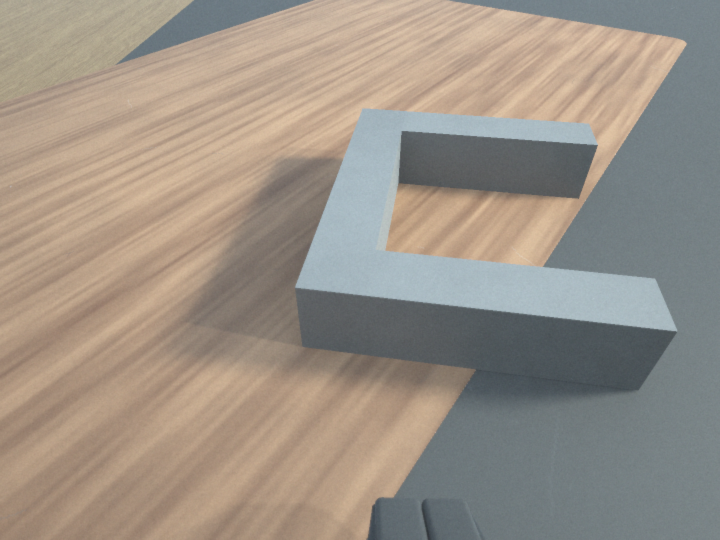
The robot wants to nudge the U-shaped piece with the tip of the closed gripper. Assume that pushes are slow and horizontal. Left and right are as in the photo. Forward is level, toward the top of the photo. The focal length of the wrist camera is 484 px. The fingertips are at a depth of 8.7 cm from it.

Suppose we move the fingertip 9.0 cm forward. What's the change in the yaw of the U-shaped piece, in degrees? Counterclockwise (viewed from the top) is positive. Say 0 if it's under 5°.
-6

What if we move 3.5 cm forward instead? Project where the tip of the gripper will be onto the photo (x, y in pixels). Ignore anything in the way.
(406, 373)

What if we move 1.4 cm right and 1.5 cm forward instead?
(481, 454)
